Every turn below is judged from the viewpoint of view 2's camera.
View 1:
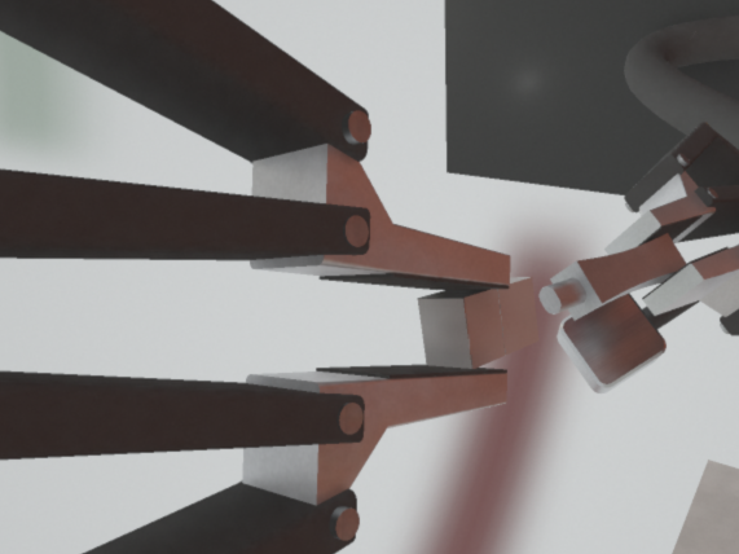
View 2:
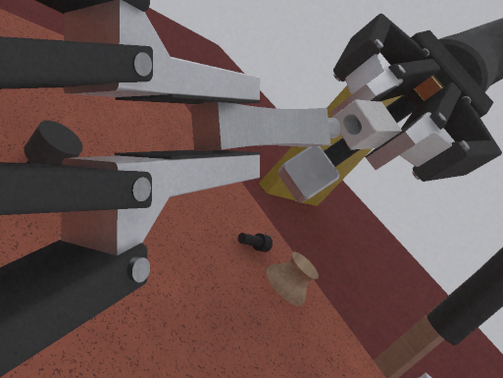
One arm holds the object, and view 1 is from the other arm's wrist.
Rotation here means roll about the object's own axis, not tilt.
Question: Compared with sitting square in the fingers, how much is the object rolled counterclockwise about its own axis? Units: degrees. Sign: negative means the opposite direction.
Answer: 6
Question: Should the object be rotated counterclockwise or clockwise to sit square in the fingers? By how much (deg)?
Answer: 6° clockwise
